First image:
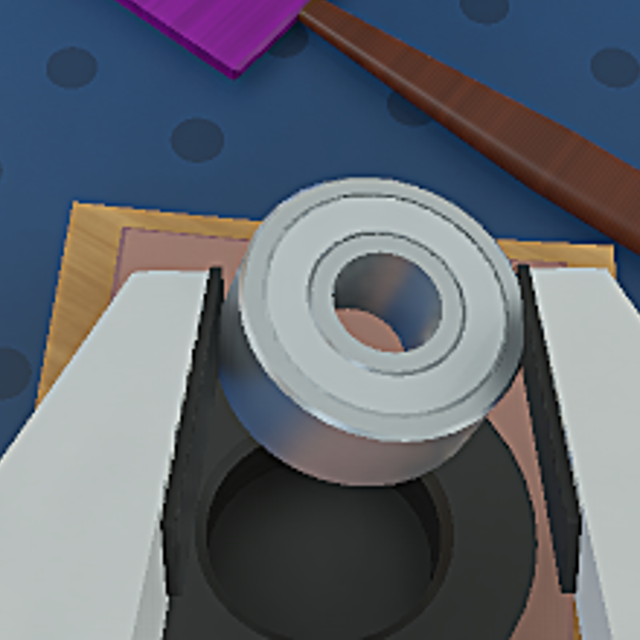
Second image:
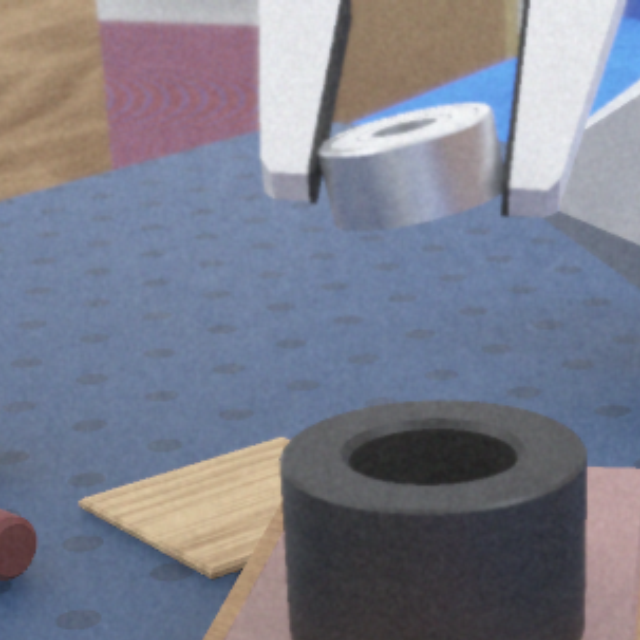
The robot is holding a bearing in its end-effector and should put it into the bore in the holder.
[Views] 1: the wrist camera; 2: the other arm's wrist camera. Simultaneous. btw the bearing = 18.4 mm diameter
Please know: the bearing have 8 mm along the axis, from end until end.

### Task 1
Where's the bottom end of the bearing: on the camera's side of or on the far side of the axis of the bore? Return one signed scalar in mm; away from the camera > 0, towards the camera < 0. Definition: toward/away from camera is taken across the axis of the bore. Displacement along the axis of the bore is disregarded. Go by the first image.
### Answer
2
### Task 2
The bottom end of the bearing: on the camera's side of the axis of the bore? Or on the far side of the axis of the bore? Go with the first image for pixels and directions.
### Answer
Far side
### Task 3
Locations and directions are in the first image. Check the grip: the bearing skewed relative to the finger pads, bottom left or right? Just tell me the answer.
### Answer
Left
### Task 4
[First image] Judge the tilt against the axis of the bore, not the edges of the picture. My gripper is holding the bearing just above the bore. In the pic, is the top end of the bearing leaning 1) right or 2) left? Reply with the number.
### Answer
1
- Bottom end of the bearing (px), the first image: [353, 356]
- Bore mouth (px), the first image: [324, 530]
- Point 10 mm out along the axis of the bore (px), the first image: [331, 486]
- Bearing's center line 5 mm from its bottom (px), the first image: [374, 323]
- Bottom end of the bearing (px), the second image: [420, 203]
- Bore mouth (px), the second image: [432, 450]
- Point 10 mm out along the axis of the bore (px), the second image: [430, 364]
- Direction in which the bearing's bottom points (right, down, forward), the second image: [0.23, 0.90, 0.36]
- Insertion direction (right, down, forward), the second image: [0.04, 0.92, 0.40]
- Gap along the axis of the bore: 28 mm
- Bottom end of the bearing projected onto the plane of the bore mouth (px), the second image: [426, 457]
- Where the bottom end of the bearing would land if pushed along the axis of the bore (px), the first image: [330, 506]
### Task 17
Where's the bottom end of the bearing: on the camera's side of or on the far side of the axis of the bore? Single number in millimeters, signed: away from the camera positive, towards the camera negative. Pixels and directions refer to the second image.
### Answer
-2
